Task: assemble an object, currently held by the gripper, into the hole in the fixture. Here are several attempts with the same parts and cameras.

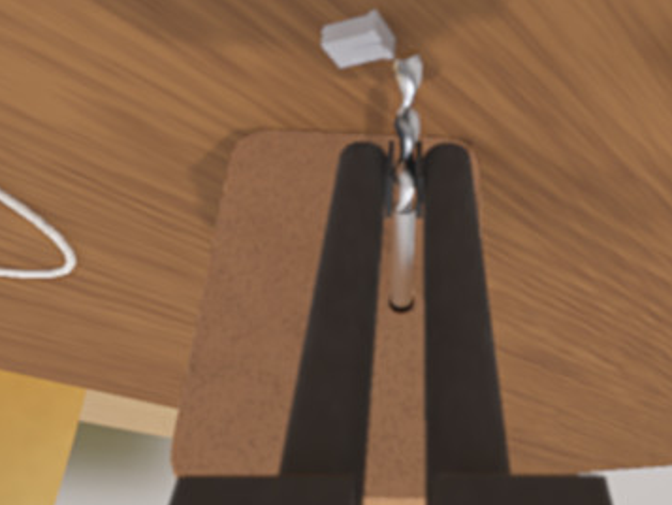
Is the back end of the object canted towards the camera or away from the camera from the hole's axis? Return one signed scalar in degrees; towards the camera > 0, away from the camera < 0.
-21

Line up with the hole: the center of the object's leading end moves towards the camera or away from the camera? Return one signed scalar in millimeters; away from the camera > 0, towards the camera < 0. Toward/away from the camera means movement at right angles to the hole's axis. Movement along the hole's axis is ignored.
+1.8

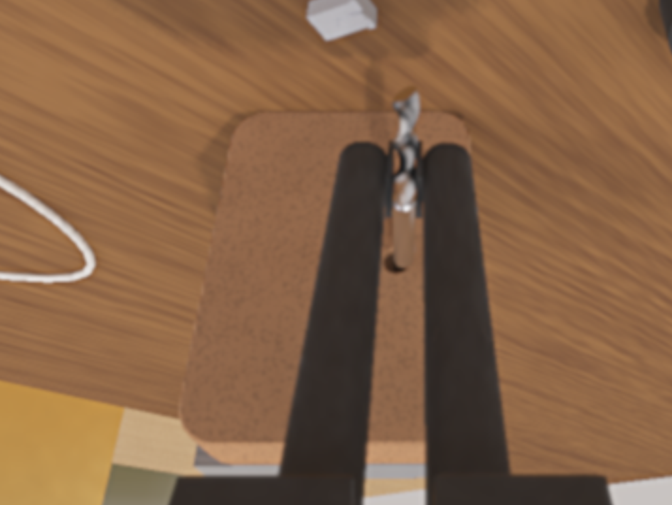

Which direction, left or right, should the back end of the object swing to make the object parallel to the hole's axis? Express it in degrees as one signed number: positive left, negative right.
+2

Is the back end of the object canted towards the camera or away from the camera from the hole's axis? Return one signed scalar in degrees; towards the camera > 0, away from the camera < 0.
0

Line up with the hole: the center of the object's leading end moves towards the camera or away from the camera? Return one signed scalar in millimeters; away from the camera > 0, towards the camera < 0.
+1.1

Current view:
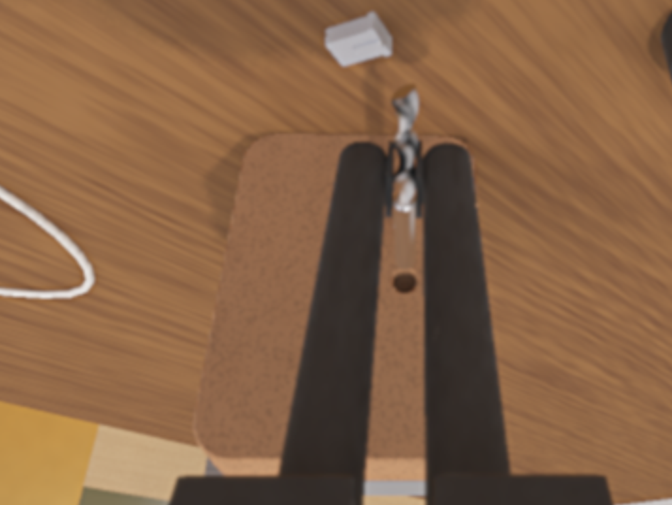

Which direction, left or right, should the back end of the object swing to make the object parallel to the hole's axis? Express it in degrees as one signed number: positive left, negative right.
0

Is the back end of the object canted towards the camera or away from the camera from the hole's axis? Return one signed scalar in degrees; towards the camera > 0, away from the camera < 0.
0

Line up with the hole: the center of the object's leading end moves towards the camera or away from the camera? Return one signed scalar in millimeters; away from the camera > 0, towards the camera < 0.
-0.4

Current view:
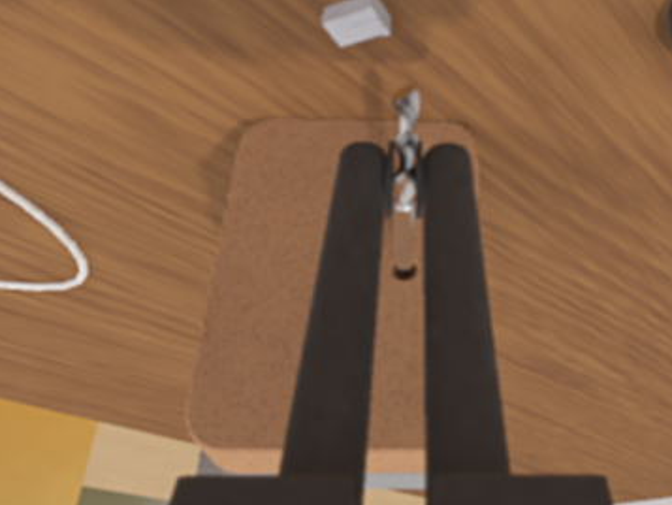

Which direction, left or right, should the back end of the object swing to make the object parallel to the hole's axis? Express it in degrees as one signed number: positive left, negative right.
0

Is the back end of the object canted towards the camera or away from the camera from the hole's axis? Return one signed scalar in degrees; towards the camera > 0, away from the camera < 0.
0

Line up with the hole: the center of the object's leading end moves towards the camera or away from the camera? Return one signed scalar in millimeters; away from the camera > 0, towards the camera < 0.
0.0

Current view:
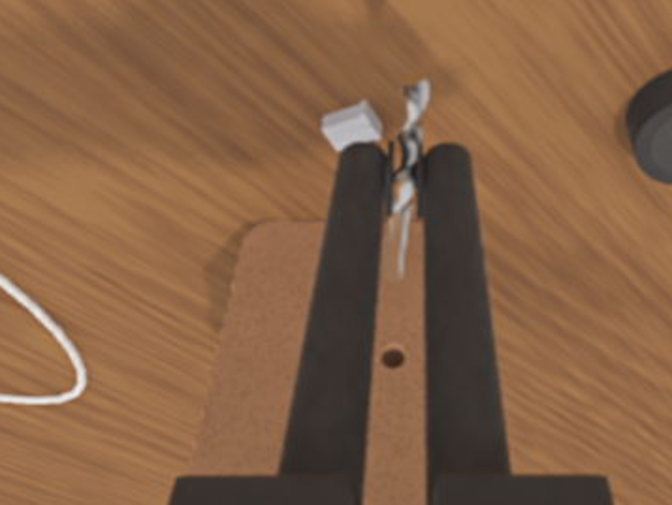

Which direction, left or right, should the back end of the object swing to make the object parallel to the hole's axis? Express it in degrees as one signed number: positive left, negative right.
+4

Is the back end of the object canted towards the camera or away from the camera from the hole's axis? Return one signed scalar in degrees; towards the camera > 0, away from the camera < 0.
+5

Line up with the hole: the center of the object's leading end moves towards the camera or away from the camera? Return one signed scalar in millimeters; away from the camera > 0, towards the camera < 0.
-3.8

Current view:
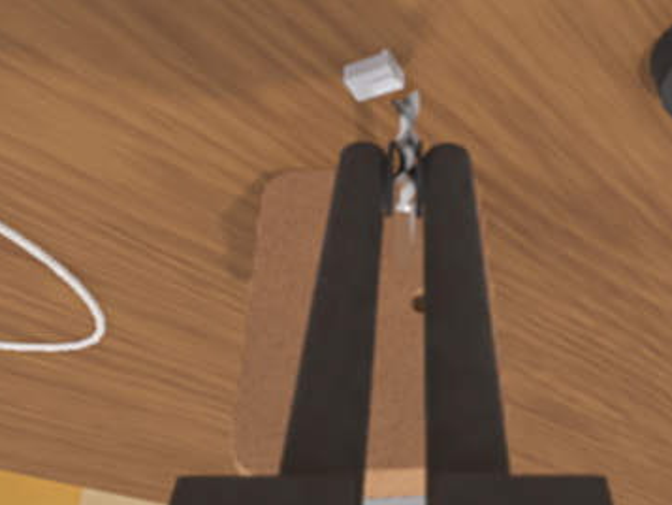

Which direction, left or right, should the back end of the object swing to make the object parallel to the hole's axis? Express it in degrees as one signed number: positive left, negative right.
0

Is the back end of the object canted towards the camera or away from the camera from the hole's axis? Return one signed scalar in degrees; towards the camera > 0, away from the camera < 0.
+5

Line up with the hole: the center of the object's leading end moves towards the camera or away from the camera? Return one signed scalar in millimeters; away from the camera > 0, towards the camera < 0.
+2.1

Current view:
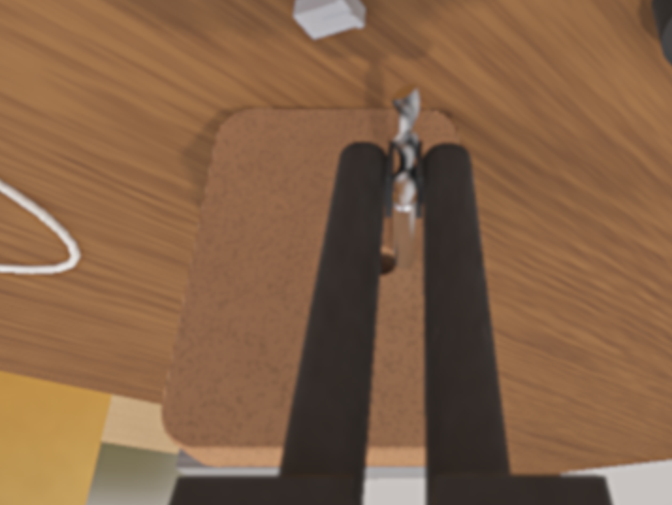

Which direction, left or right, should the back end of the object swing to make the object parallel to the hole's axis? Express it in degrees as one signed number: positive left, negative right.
+1

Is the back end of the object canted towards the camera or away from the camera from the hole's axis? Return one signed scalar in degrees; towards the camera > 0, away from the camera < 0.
-3

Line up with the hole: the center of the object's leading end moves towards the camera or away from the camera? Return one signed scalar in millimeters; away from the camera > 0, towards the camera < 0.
+0.8
